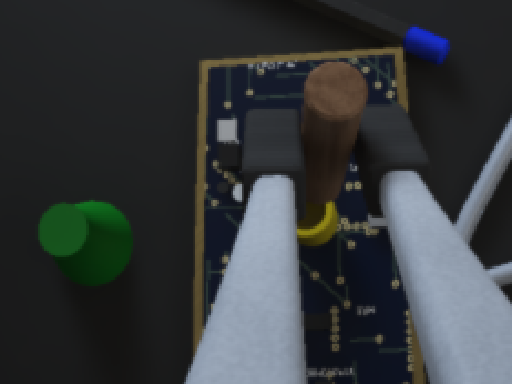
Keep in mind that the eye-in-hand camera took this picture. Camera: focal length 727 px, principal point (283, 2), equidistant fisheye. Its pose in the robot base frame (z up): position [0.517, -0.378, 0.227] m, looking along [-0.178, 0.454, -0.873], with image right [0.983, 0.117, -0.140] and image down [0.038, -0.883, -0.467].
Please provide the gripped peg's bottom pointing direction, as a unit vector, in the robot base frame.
[-0.14, -0.03, -0.99]

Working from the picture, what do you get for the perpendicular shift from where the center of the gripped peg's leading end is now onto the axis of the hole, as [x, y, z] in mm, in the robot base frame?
[-6.8, 0.6, 0.0]

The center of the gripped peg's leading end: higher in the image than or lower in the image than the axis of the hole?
lower

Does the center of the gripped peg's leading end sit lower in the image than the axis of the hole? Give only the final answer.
yes

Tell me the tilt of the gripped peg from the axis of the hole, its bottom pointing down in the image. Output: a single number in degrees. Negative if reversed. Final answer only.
1

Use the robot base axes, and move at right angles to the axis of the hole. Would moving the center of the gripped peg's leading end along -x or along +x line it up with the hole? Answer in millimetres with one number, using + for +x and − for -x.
-6.8

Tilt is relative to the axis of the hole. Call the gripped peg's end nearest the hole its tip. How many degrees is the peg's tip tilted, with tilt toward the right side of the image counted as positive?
-8°

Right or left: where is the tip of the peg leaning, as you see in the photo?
left

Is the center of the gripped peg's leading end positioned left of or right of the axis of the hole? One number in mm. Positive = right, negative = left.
6.7

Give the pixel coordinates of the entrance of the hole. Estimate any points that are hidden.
(305, 209)

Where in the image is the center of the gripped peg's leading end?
(319, 184)

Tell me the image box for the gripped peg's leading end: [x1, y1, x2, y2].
[300, 166, 338, 202]

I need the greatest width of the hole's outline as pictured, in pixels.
42 px

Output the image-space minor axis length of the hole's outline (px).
40 px

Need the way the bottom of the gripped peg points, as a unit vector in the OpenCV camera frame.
[0.00, 0.48, 0.88]

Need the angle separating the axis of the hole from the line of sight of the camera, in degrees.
13 degrees

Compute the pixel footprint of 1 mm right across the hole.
3.9

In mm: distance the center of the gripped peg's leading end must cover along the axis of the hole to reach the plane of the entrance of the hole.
Can't tell exactly when looking along the axis: probably 26 to 46 mm. A side view would settle it.

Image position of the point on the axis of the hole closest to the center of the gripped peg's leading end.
(288, 179)

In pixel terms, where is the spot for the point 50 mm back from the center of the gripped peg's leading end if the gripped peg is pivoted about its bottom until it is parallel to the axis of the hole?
(288, 105)

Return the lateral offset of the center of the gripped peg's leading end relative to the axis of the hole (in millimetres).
6.8 mm
